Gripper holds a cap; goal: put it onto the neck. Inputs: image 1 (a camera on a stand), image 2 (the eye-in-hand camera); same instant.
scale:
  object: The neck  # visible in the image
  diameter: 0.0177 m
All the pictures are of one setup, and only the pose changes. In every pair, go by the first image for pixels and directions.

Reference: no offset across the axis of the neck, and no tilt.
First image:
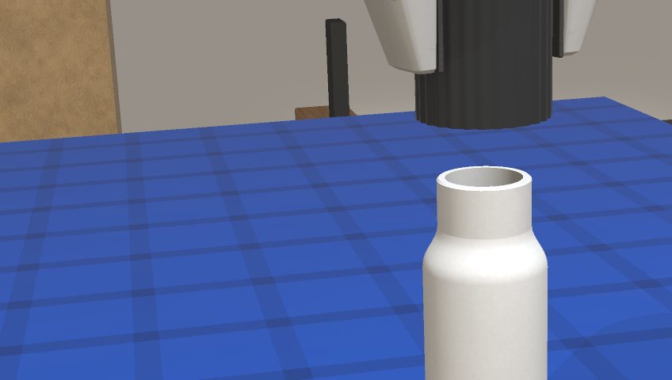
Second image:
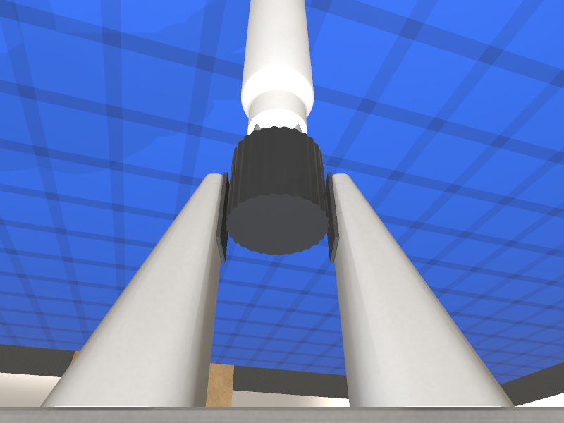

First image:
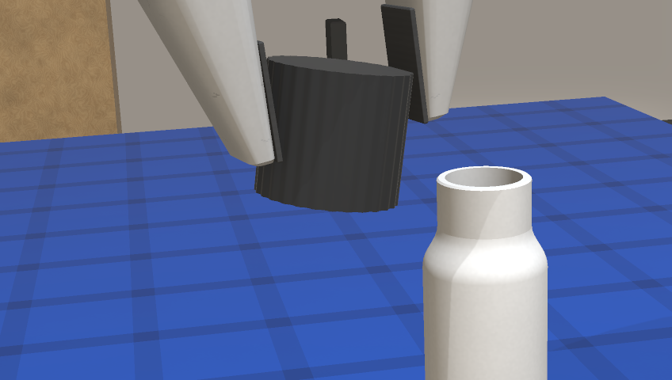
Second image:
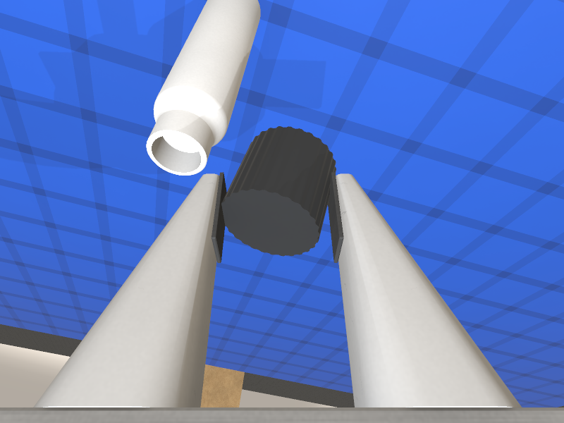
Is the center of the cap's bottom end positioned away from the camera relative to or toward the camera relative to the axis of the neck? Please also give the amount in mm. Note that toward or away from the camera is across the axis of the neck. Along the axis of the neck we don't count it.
Toward, 18.4 mm
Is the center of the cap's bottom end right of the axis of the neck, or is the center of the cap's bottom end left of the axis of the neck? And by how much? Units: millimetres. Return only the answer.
Left, 28.3 mm
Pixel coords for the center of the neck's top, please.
(483, 176)
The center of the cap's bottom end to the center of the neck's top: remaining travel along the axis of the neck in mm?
2.1 mm

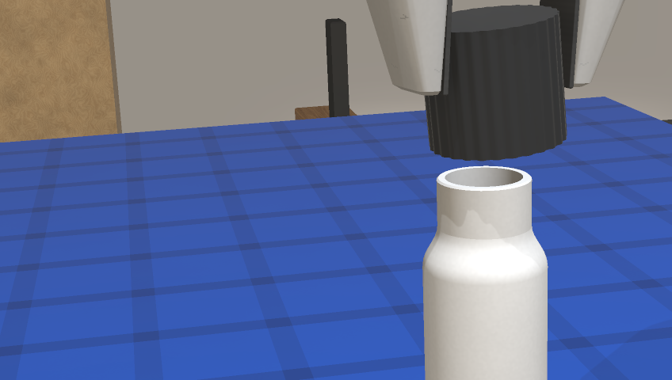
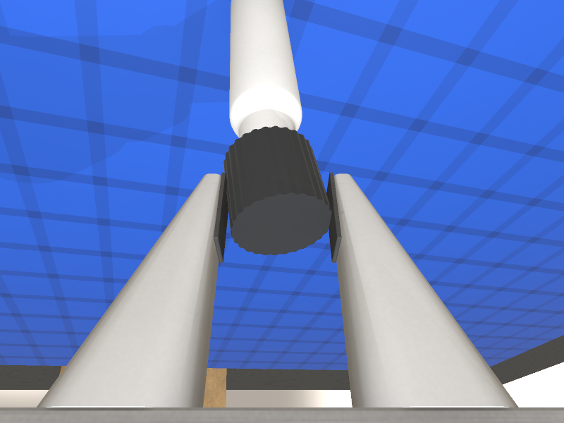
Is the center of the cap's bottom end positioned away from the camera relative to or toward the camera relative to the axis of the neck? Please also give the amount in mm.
Toward, 3.1 mm
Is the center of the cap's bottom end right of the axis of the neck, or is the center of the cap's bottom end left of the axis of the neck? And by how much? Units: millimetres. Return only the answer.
Right, 2.6 mm
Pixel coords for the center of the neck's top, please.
(483, 176)
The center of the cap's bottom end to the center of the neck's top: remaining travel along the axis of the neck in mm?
7.6 mm

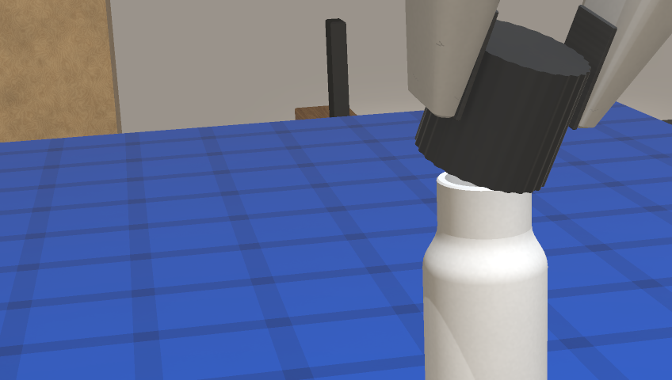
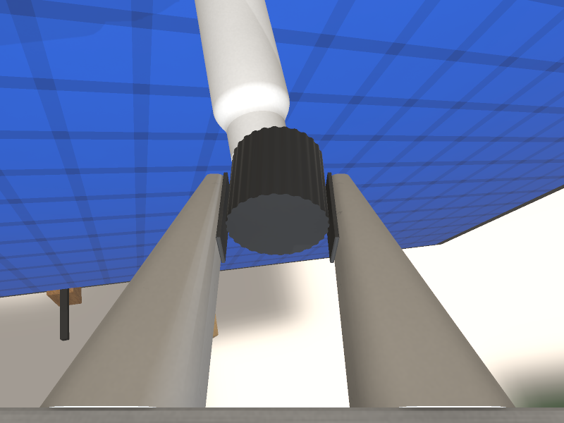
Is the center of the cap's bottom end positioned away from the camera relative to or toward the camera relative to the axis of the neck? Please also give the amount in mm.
Toward, 5.4 mm
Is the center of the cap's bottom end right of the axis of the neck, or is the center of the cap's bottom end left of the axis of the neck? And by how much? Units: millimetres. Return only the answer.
Left, 0.6 mm
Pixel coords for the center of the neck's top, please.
(483, 176)
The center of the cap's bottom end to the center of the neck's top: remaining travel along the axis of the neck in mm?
4.7 mm
